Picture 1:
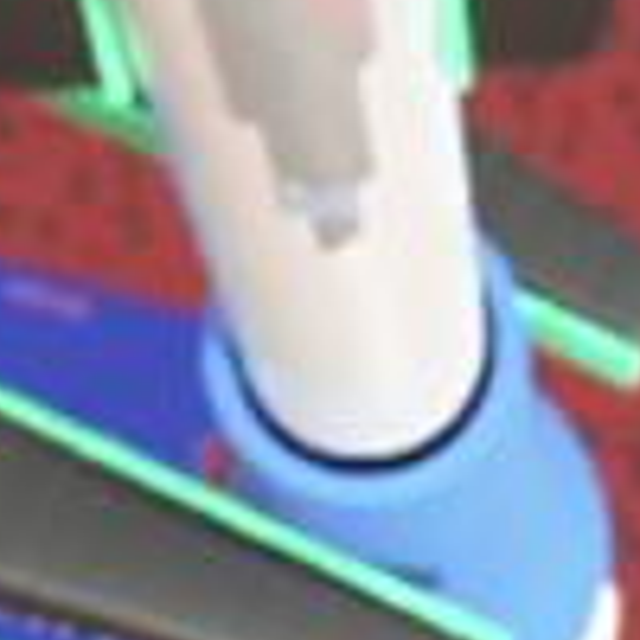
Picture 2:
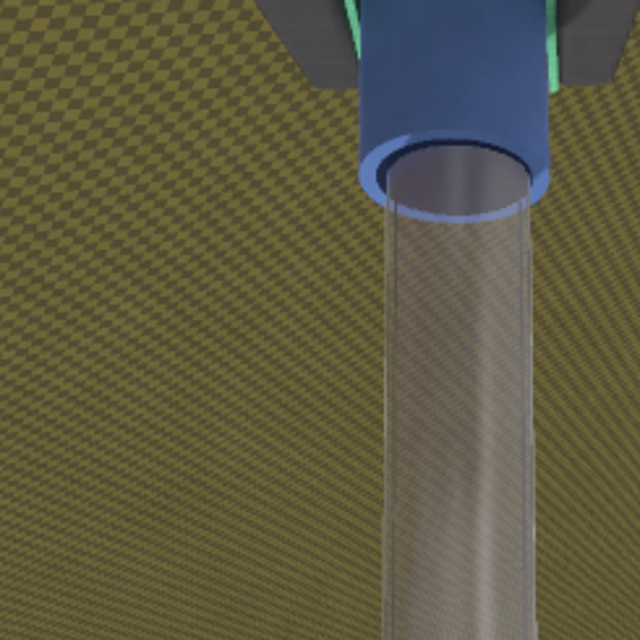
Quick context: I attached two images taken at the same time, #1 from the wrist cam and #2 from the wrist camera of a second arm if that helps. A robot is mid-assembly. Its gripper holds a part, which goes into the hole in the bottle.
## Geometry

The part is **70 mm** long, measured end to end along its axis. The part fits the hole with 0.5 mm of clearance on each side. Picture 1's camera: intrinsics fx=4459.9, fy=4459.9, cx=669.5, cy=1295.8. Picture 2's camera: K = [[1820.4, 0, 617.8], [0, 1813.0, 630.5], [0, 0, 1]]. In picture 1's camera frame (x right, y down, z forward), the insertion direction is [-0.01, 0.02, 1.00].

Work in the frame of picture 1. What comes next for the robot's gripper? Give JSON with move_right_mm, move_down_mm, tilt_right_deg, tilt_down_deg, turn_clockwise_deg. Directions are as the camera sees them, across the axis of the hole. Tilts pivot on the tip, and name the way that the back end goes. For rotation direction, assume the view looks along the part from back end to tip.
{"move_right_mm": 0.1, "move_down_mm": 0.4, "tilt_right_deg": 0, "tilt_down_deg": 0, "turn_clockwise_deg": 0}
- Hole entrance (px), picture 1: x=364, y=345
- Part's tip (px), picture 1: x=361, y=334
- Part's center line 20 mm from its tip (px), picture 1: x=333, y=219
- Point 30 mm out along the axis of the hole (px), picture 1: x=320, y=161
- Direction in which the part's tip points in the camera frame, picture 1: [-0.01, 0.02, 1.00]
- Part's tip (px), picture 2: x=458, y=181
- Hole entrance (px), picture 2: x=454, y=178
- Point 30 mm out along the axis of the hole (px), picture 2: x=456, y=557
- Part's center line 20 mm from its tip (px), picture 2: x=459, y=430
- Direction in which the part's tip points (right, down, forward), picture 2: [-0.02, -0.97, 0.25]
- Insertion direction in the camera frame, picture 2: [-0.03, -0.97, 0.25]
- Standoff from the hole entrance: 0.4 mm
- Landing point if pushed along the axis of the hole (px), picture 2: x=458, y=177
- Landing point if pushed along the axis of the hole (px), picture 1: x=362, y=336

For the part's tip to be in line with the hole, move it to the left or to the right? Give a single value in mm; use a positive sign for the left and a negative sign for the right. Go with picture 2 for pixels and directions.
0.3
